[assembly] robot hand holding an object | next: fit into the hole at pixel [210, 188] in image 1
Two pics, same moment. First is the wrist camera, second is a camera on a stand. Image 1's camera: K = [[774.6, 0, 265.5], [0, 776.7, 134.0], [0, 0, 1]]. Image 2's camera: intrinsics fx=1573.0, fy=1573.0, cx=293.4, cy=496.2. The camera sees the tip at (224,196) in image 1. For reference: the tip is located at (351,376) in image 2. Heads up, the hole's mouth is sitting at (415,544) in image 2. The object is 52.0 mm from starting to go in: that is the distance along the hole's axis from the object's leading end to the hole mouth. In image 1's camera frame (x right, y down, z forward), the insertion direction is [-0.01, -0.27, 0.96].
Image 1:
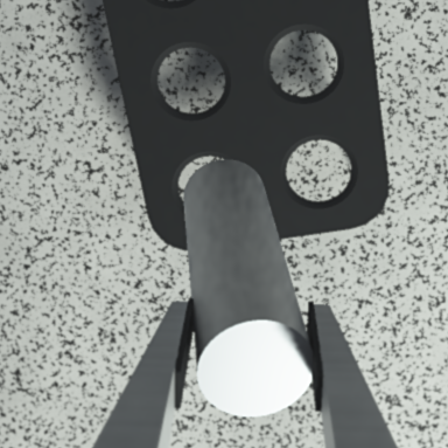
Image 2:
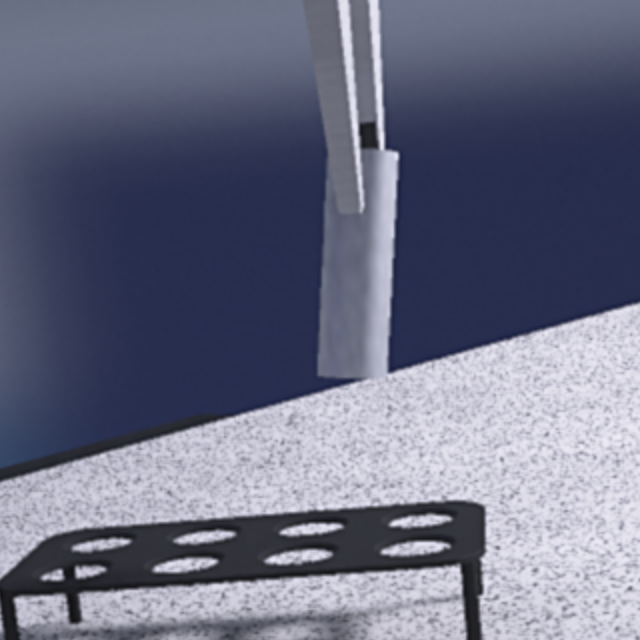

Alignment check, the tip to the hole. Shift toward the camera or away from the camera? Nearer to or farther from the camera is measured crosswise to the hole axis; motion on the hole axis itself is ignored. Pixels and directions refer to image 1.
Away

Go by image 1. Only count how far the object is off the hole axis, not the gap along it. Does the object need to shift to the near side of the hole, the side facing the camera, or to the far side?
far

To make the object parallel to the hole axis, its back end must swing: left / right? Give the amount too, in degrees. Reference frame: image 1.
Left, 8.4°

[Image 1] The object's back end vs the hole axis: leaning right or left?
Right

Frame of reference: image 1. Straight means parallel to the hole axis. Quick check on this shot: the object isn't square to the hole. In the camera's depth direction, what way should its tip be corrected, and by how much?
Away from the camera, 5.5°

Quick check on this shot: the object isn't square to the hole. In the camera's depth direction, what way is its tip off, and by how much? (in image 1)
Toward the camera, 5.5°
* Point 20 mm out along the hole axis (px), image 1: (206,210)
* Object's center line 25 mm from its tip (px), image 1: (233,246)
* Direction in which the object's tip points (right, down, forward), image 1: [-0.13, -0.38, 0.91]
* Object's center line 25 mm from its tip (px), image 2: (355,295)
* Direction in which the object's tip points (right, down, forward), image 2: [-0.04, 0.99, 0.12]
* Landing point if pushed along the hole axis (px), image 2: (367,540)
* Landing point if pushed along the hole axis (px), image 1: (231,140)

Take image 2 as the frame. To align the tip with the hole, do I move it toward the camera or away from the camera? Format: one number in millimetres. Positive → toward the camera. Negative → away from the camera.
10.9

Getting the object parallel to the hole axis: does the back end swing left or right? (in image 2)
Left

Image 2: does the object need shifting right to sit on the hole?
yes
